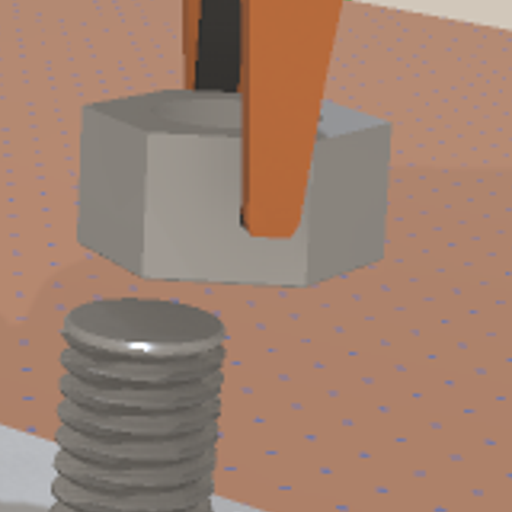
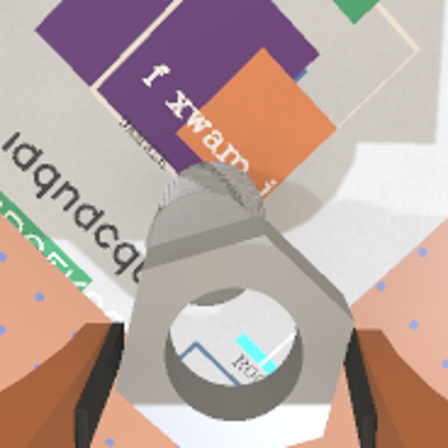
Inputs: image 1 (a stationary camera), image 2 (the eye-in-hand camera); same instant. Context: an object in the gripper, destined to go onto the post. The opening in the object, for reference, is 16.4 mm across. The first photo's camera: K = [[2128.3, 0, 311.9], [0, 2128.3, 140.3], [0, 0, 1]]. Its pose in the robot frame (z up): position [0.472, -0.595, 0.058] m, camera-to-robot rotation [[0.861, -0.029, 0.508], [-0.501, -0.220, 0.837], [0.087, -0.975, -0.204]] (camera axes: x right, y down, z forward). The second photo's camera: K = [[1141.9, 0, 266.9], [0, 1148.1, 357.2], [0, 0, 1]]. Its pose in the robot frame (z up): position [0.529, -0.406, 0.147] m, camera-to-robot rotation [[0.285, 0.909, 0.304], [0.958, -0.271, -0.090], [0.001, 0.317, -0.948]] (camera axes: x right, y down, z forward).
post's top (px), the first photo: [145, 320]
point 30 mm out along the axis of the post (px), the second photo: [190, 315]
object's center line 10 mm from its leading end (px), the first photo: [235, 150]
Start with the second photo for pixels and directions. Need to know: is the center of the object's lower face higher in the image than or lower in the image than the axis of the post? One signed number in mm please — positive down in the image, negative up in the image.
8
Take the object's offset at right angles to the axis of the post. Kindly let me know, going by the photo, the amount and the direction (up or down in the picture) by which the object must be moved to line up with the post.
Up, 8 mm
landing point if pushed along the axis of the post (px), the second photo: [234, 312]
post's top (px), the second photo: [204, 250]
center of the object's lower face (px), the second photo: [233, 325]
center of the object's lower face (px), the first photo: [230, 252]
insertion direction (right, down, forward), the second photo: [0.00, -0.32, 0.95]
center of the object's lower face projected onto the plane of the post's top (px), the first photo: [225, 309]
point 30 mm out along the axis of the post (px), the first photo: [169, 5]
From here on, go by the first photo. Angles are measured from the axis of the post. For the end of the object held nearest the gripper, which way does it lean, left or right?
left
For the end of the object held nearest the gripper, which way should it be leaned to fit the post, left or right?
right
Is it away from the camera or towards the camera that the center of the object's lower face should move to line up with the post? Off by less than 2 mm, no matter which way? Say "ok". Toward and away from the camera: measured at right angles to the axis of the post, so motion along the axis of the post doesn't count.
towards
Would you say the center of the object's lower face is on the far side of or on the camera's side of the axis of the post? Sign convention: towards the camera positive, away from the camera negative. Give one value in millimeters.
-5
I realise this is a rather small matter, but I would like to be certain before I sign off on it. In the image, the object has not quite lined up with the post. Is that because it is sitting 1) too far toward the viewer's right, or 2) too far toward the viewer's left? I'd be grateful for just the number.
1
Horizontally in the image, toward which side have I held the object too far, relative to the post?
The right.
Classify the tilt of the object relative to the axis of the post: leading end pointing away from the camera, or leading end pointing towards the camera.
towards
